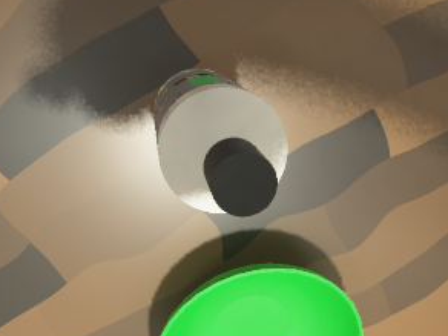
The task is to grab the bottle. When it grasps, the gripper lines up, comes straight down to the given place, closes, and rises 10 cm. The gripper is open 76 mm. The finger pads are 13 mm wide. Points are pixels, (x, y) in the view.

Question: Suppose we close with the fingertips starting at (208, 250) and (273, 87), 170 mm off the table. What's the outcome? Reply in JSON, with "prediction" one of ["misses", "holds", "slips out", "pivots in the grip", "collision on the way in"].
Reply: {"prediction": "holds"}
